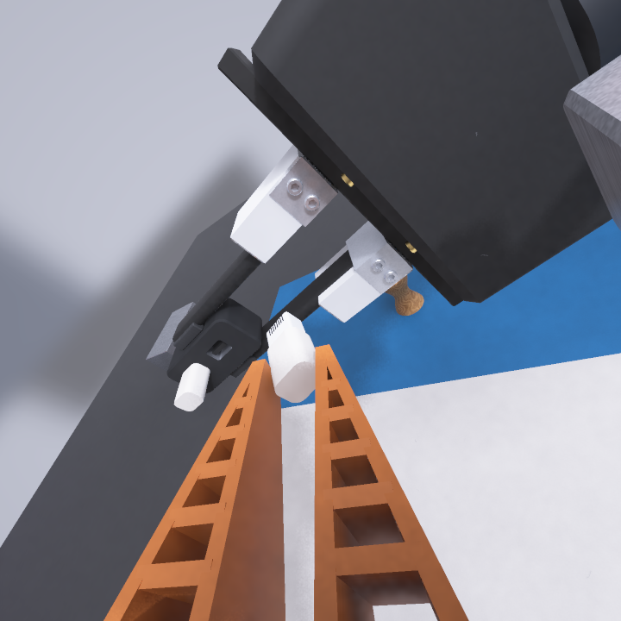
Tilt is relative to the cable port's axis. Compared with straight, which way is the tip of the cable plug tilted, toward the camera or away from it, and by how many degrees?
Away from the camera, 9.8°
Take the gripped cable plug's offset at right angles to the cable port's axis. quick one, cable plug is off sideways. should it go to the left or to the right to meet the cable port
to the left
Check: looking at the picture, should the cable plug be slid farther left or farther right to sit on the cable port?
Farther left
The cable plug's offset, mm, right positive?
25.1 mm
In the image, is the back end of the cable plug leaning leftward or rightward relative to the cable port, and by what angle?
Rightward, 6.0°
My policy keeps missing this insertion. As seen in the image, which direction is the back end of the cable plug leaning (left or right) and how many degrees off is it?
Right, 6.0 degrees
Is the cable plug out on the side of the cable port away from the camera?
No
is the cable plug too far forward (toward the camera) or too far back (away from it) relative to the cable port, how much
too far forward, 40.5 mm
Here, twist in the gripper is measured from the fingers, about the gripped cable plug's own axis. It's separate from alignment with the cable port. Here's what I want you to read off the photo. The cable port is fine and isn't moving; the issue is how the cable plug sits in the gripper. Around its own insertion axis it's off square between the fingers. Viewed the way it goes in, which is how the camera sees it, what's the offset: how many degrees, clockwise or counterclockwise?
30.9 degrees counterclockwise
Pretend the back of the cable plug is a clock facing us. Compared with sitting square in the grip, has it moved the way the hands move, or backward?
It has moved backward, 30.9°.
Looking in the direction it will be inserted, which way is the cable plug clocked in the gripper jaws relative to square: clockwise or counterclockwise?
Counterclockwise
